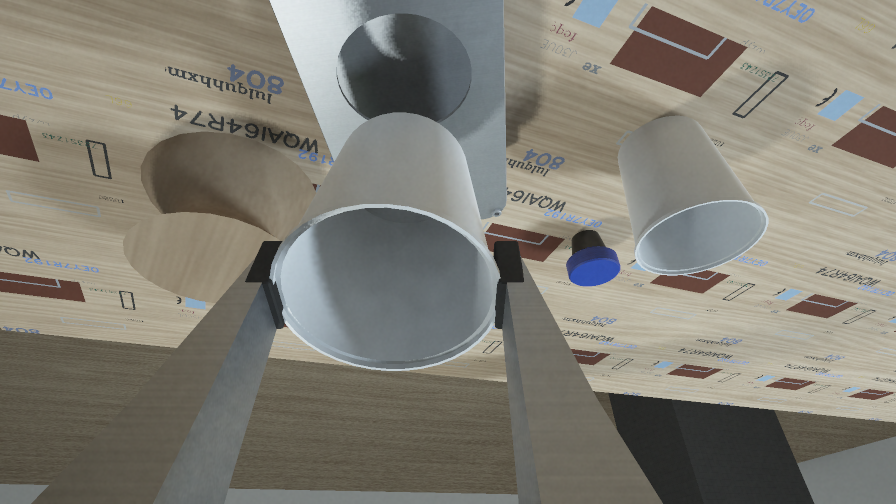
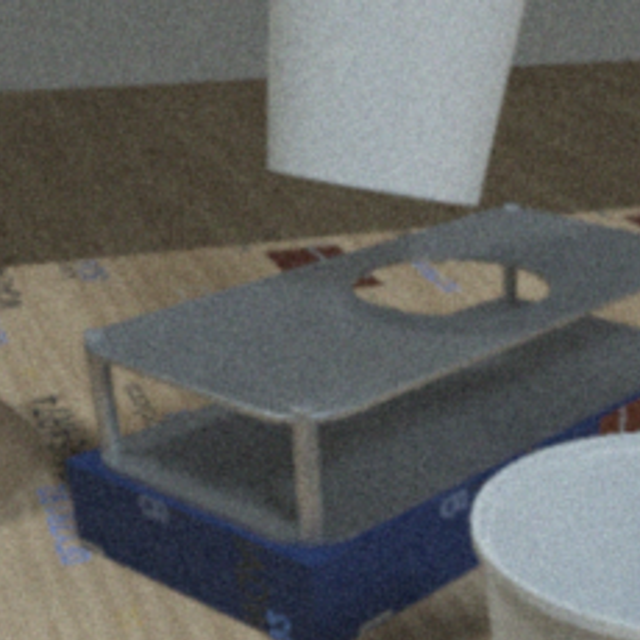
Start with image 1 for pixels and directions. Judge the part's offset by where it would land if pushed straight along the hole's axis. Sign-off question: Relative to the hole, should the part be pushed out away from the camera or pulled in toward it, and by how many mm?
In toward the camera, 23.1 mm
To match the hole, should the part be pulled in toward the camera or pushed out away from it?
Pulled in
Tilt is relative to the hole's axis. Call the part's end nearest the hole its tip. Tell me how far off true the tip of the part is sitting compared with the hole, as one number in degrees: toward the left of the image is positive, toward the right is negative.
-3.9°
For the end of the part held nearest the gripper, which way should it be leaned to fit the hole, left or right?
right
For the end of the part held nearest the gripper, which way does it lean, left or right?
left
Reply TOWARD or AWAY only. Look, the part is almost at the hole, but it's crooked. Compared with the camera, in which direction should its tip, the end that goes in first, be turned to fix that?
TOWARD
